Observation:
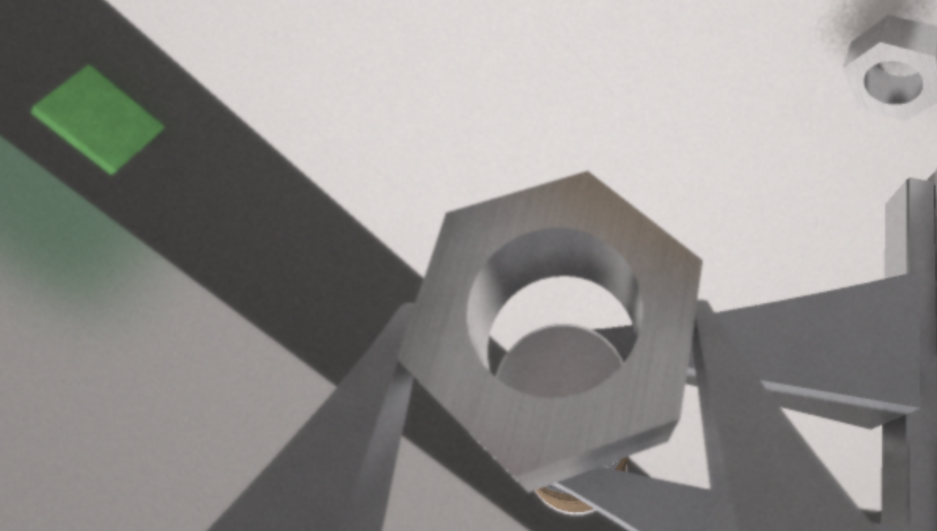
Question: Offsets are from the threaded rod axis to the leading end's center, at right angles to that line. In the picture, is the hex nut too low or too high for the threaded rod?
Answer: It's too high in the picture.
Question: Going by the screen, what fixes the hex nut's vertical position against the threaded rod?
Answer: Bring it lower
